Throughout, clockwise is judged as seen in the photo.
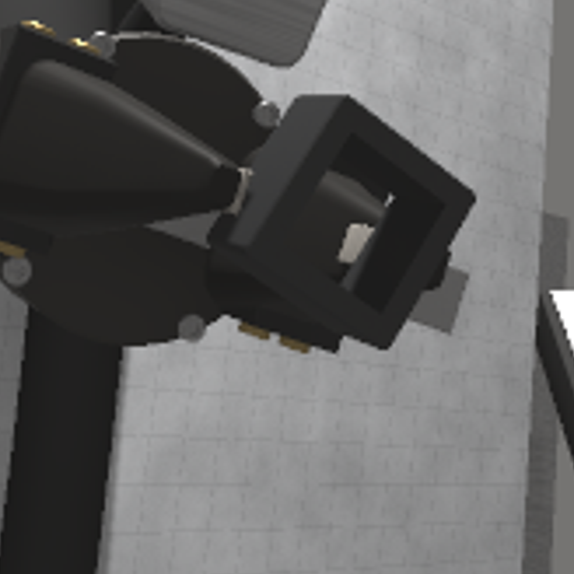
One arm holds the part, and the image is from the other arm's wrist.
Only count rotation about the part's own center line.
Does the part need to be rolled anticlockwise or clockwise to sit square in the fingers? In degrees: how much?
14° anticlockwise

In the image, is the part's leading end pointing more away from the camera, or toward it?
toward
